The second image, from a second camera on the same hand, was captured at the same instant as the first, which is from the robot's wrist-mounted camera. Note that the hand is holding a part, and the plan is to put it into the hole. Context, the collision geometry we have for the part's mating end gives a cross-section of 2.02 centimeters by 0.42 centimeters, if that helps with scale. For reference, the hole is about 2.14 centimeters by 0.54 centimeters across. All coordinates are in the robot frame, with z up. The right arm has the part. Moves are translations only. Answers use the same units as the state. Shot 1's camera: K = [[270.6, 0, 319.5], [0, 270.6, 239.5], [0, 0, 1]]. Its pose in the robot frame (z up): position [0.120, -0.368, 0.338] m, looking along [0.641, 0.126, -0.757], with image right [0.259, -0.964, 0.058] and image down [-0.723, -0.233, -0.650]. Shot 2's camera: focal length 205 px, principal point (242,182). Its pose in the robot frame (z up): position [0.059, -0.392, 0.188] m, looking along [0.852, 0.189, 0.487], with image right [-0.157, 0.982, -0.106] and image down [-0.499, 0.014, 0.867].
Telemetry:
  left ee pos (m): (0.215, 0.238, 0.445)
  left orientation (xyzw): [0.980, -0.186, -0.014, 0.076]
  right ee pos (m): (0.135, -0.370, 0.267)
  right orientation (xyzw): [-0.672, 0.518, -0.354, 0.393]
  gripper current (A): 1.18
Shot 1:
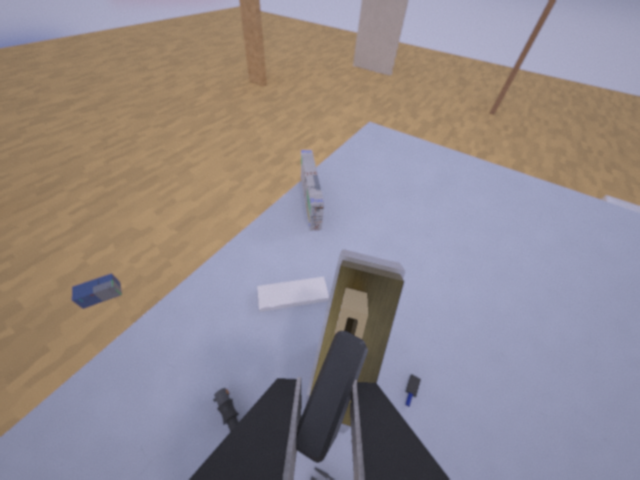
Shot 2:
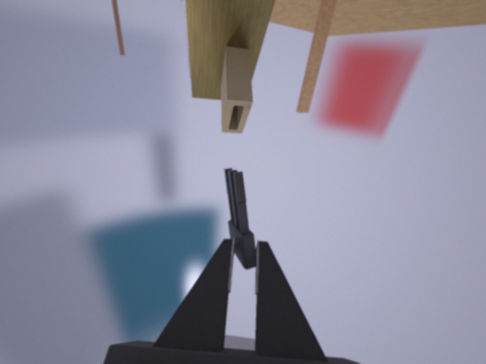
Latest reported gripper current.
1.18 A
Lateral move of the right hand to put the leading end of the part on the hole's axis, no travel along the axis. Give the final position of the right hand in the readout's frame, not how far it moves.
(0.135, -0.367, 0.267)
